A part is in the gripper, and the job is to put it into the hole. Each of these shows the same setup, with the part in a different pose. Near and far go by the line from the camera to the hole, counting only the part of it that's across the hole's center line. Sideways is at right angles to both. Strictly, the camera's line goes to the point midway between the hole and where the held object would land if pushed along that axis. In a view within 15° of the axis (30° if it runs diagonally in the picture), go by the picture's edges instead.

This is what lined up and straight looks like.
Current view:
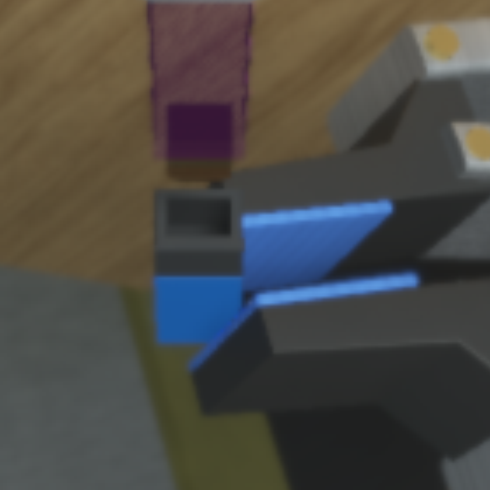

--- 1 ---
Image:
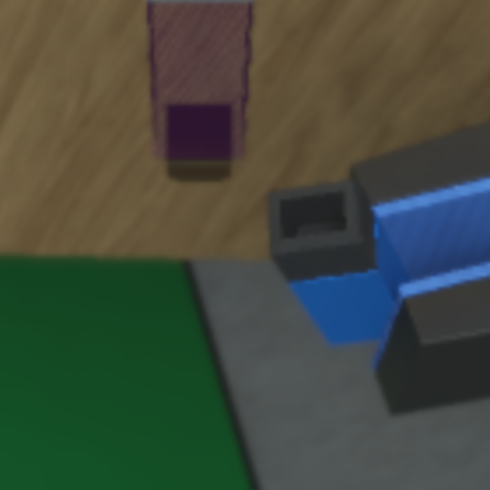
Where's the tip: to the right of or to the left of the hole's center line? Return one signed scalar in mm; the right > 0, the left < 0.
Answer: -7.4
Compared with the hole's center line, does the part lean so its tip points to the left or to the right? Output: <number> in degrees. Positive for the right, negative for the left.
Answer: -16
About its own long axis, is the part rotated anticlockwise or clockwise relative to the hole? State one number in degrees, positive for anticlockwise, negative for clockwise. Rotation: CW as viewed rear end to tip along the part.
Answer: 0
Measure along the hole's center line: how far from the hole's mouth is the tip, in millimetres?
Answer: 7.5 mm

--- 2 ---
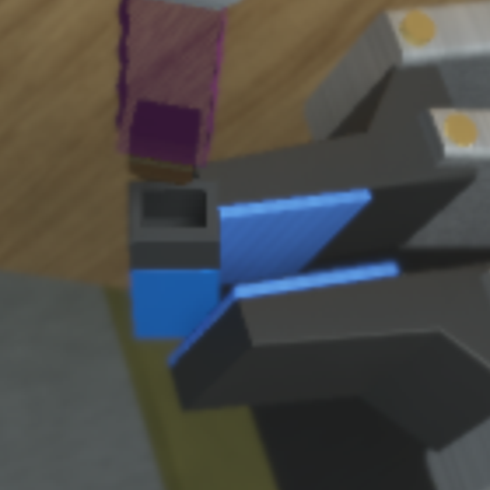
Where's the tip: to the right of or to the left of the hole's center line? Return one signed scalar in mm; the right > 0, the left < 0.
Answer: -1.1
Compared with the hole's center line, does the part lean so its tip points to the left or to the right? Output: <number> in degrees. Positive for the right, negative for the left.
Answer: -3
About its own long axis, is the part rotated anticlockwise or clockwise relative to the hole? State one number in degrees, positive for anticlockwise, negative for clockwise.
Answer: -11
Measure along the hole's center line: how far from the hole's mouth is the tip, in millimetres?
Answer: 7.7 mm

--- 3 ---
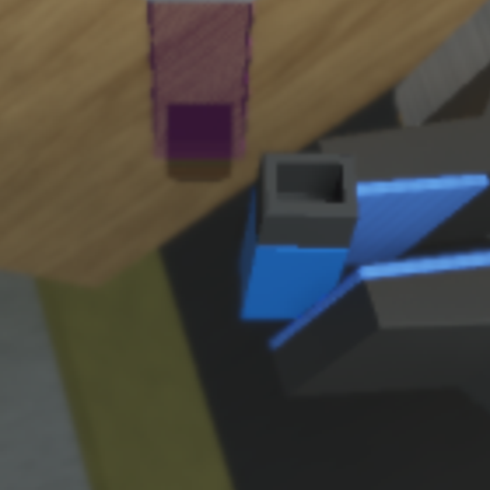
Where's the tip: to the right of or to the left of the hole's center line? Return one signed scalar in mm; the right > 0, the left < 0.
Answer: -11.5
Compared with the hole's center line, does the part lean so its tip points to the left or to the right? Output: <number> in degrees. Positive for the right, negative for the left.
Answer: 3
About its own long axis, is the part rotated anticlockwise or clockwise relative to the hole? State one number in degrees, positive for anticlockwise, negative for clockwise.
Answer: -1
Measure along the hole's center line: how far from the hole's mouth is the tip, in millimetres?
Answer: 0.3 mm

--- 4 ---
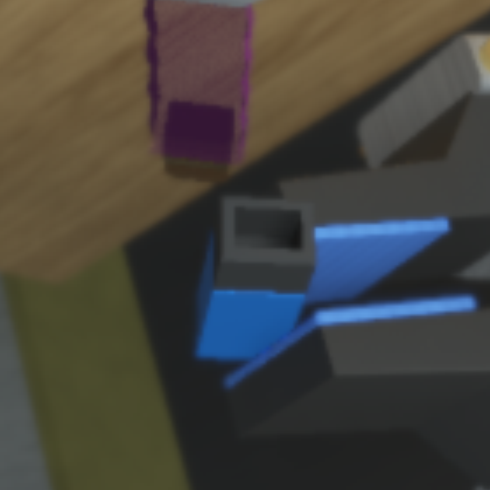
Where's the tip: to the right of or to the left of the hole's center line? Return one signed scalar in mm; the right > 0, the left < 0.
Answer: -8.4
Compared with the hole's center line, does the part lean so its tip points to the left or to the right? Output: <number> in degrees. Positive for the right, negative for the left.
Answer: 5
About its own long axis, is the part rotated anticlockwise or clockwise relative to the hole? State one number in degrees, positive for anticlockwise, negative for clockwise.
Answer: -8
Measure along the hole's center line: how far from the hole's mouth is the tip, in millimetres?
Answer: 1.4 mm
